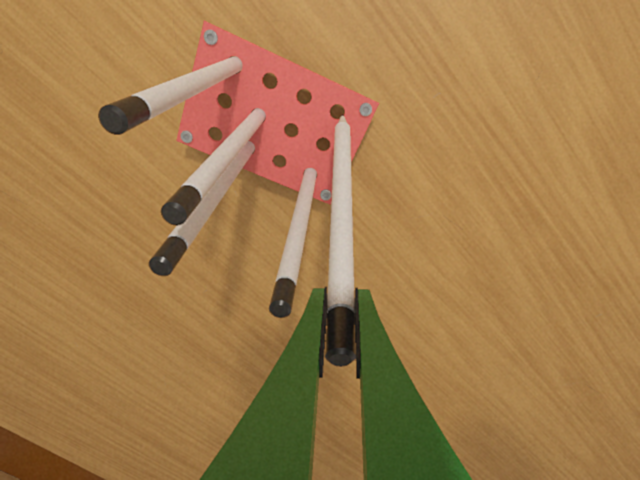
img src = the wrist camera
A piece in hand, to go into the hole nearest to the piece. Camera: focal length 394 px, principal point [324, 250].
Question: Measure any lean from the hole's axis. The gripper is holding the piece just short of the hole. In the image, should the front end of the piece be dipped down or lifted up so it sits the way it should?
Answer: down
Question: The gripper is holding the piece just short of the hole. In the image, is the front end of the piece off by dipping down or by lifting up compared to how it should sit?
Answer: up
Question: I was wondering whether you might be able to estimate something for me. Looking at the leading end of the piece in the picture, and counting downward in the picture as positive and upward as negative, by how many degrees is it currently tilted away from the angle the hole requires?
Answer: -10.2°
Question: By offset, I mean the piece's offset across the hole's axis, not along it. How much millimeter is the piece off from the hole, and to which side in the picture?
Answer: 3.0 mm to the right
